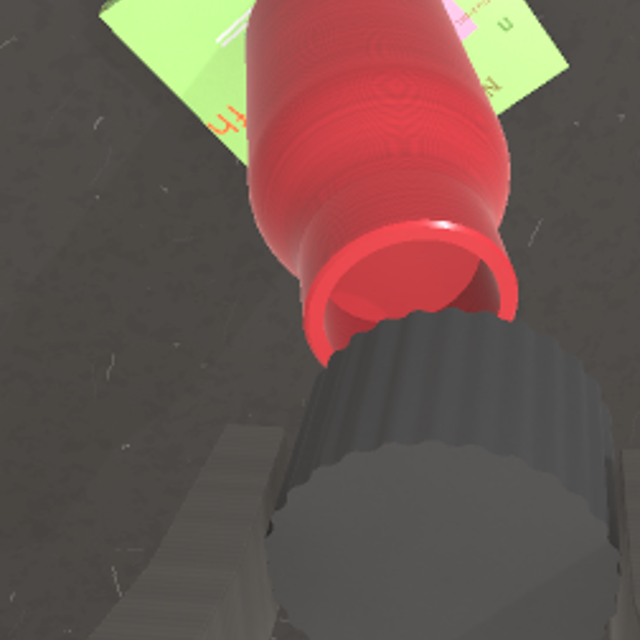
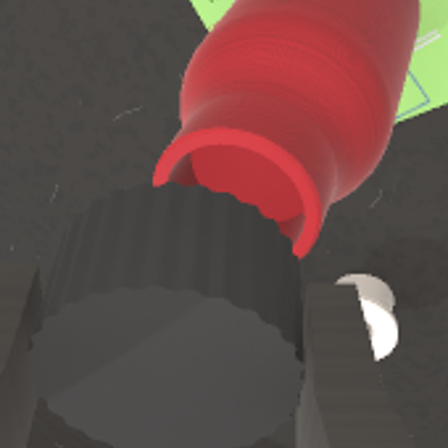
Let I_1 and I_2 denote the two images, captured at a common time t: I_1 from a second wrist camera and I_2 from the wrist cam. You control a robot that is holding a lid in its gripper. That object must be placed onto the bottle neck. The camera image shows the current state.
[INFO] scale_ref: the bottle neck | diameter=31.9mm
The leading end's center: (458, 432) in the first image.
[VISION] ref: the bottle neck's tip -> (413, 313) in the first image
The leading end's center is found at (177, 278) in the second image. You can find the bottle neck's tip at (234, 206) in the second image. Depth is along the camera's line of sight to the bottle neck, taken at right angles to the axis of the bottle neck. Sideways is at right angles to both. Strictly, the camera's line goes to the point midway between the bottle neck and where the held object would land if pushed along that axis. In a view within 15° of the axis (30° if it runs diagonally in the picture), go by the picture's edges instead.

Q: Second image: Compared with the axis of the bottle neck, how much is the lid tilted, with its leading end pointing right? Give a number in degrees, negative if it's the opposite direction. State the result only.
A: -16

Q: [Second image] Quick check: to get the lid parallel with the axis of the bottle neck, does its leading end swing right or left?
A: Right

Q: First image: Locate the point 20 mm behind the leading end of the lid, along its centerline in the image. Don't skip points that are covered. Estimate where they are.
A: (442, 565)

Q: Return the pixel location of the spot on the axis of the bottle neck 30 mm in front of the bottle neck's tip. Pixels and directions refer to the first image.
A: (451, 474)

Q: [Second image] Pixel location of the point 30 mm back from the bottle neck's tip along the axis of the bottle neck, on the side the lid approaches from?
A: (174, 315)

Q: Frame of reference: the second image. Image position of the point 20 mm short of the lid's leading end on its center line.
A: (165, 374)

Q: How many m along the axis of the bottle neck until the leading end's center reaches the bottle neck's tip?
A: 0.0227 m

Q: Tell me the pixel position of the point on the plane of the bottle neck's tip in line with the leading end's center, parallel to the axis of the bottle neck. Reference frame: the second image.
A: (222, 199)

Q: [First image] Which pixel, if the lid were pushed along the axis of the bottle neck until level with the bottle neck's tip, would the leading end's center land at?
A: (428, 316)

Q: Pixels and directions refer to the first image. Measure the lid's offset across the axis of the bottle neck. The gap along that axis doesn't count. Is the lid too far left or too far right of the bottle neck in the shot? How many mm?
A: Right, 2.0 mm

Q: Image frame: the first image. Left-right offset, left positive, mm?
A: -2.0 mm

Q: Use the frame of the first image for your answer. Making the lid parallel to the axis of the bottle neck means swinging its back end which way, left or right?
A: Right

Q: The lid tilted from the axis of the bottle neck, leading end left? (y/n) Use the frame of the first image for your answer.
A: No
